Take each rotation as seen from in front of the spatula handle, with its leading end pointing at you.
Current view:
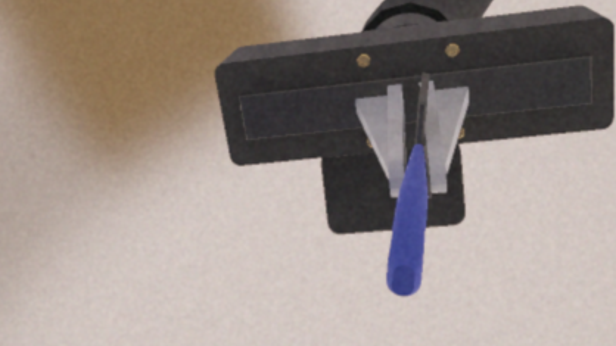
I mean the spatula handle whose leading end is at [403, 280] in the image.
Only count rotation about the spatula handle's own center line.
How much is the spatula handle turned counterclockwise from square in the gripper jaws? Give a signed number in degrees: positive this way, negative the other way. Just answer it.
-10

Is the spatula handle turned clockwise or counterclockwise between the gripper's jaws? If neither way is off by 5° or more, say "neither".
clockwise
